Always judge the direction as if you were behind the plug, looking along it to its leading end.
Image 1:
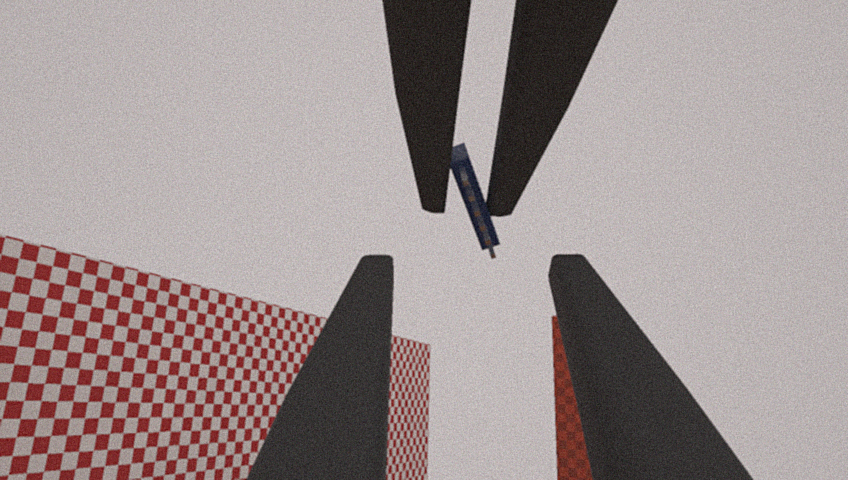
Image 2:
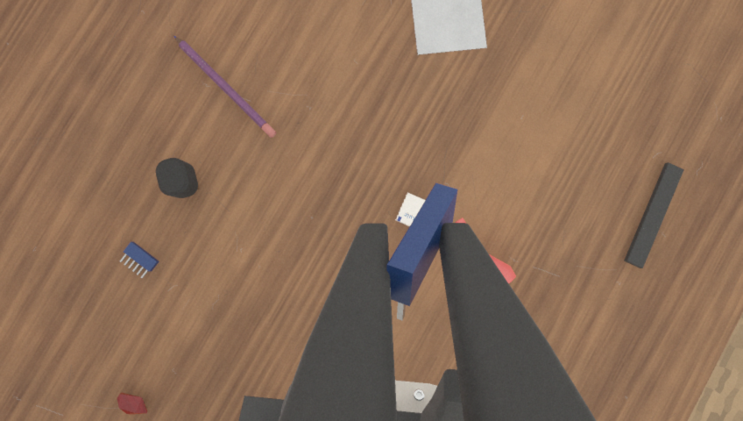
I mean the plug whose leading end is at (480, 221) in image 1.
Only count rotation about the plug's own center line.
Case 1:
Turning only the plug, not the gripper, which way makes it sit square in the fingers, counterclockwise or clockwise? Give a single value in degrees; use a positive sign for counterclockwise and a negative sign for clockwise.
26
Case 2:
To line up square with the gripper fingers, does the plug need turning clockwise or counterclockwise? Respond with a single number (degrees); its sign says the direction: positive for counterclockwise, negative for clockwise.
26
